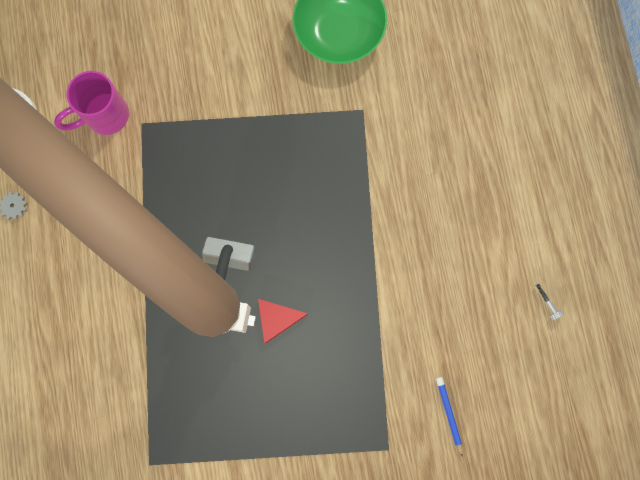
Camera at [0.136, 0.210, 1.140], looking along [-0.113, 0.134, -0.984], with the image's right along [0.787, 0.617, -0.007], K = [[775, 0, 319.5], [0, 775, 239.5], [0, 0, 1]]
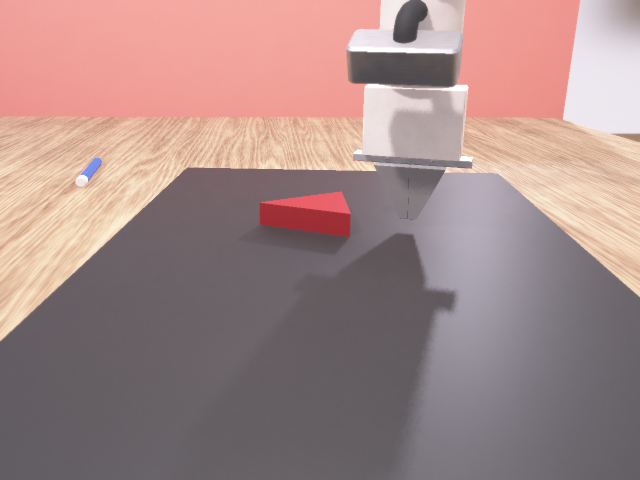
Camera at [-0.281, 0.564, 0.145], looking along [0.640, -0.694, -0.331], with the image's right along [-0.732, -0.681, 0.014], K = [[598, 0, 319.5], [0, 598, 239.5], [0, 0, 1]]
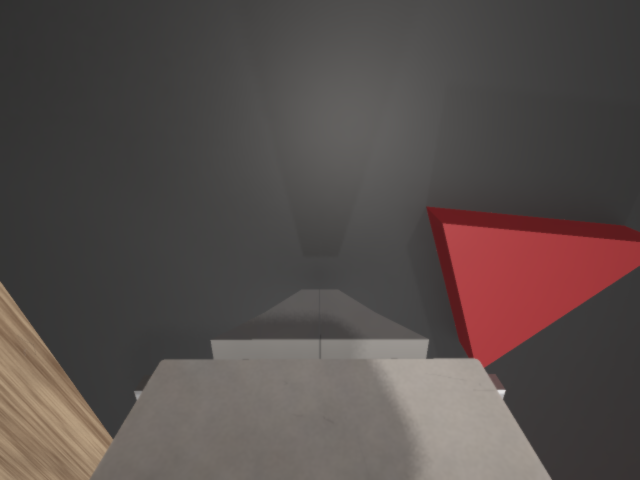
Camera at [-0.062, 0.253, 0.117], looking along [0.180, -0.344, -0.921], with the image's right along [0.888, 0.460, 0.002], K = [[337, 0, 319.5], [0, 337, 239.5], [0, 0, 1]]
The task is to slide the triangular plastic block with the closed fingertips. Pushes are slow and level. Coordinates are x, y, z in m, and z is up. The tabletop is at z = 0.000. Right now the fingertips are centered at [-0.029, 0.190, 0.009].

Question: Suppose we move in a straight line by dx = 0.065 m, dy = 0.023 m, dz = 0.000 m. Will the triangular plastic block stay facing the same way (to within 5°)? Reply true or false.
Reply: false
